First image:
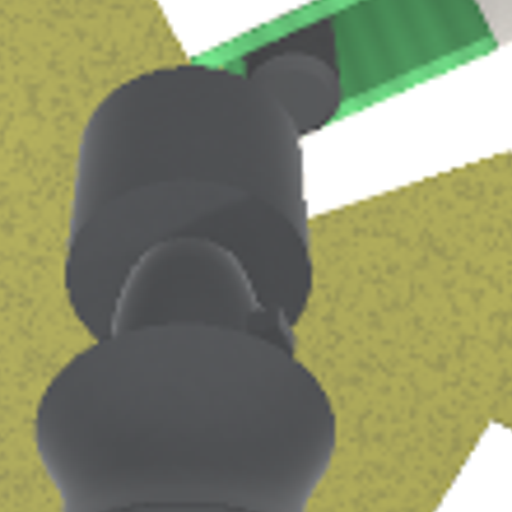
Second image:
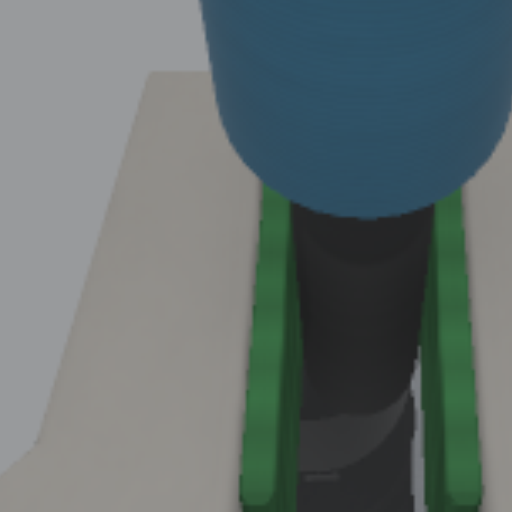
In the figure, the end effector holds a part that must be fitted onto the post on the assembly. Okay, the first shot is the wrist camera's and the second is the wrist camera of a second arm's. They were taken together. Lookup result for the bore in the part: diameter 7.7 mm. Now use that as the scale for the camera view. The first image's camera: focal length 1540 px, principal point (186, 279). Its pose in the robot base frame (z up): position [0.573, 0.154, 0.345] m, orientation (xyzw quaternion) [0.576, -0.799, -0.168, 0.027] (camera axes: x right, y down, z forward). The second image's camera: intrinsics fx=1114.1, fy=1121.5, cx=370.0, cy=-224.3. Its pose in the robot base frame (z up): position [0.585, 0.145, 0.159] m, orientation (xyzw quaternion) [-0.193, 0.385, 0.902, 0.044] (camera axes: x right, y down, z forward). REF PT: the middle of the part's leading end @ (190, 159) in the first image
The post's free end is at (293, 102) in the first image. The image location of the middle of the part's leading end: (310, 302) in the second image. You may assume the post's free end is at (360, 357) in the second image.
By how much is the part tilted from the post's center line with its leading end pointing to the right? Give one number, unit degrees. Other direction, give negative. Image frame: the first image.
-0.1
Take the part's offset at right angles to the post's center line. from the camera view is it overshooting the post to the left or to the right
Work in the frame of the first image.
to the left
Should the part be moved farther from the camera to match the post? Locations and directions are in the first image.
Yes
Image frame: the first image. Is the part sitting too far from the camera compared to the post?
No
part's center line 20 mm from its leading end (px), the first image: (187, 347)
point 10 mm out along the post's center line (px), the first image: (299, 177)
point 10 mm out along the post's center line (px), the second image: (359, 406)
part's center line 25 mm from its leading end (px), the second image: (322, 406)
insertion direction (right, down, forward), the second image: [0.01, -0.71, -0.70]
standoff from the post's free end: 8.6 mm
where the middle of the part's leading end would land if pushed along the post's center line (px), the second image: (307, 254)
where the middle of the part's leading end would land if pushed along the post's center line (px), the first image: (192, 95)
